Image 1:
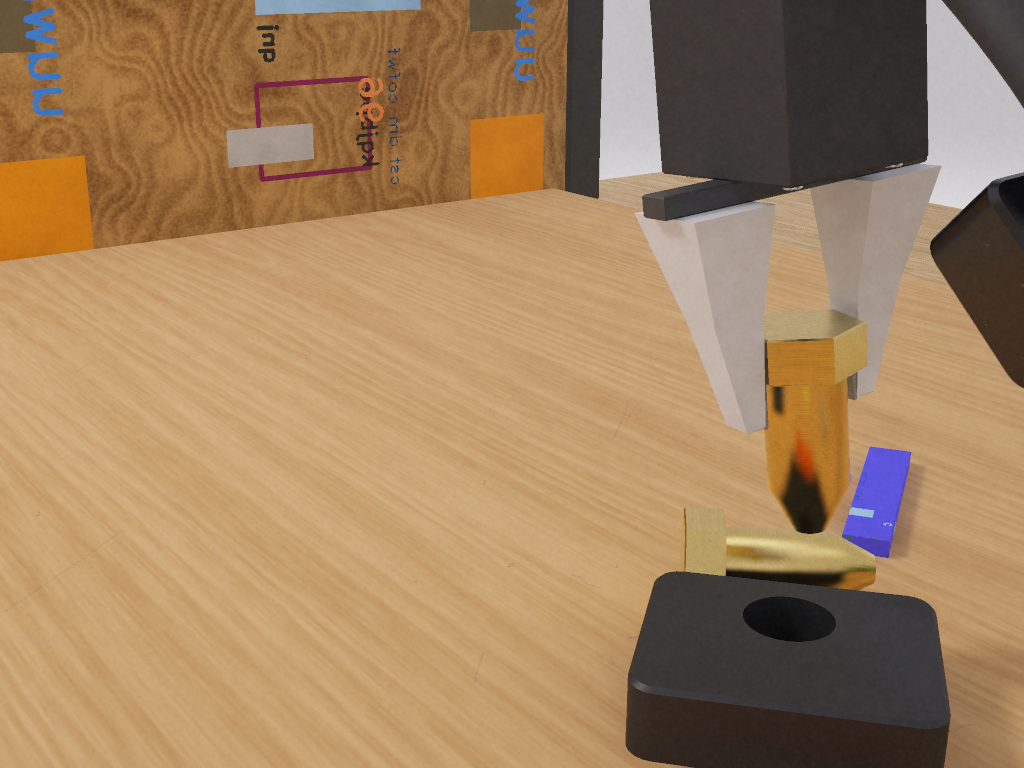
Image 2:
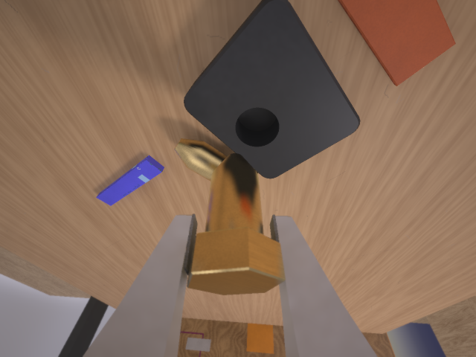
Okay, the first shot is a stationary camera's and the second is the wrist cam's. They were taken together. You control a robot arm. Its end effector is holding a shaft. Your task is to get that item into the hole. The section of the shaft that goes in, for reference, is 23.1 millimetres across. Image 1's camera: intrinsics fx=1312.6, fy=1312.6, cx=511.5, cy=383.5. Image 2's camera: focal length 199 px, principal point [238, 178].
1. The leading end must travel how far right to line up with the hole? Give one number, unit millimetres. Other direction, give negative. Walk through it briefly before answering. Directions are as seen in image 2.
Leading end at [235, 159], hole at [257, 128]
Gap along the axis ≈ 23.6 mm
Pushed straight in, it lands at [238, 135]
Its miss has a component of 17.9 px left
Scale that way ≈ 1.65 px/mm
Offset = 17.9 / 1.65 = 10.8 mm
So: 10.8

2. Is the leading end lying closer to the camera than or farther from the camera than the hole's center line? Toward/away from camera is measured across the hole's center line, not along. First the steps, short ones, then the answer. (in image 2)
Image 2: leading end at [235, 159], hole at [257, 128]
Image 1: leading end at [810, 527], hole at [789, 618]
Let g be the gap along the axis, d the offset away from image 2's camera, and s the offset to the right in image 2
s ≈ -10.8 mm
In image 2 it looks 16.0 mm out along the axis: 0.5 g + 0.86 d + 0.08 s = 16.0
In image 1 it looks 26.3 mm out along the axis: 0.88 g + 0.34 d - 0.33 s = 26.3
Solving: g = 23.6 mm, d = 5.9 mm
So: Farther

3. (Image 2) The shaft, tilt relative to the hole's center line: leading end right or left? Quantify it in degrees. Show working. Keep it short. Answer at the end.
Leading end at [235, 159]
50 mm back along its center line: [234, 253]
If it were straight, that would be at [222, 248]
The difference has a component of 11.4 px right
At about 2.78 px/mm, that's 11.4 / 2.78 = 4.1 mm
Its back end leans asin(4.1 / 50) = 5° that way, so its leading end points left
So: 5 deg left

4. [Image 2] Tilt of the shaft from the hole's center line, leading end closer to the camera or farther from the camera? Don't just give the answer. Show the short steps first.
If it were straight, the shaft would be seen about 39° from end-on
It's seen about 43° from end-on
Its back end leans 43 - 39 = 4° farther from the camera, so its leading end points closer to the camera
So: Closer
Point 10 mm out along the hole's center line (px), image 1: [791, 586]
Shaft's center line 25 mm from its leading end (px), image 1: [806, 445]
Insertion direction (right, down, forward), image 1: [0.00, 0.95, 0.32]
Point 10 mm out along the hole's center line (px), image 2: [256, 137]
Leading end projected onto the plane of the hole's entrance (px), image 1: [804, 600]

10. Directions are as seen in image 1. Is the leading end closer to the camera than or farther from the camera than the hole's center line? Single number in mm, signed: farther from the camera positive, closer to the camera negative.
11.7

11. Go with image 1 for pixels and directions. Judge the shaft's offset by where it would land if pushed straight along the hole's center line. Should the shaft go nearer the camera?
Yes

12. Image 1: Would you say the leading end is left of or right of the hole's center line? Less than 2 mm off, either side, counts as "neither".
Right
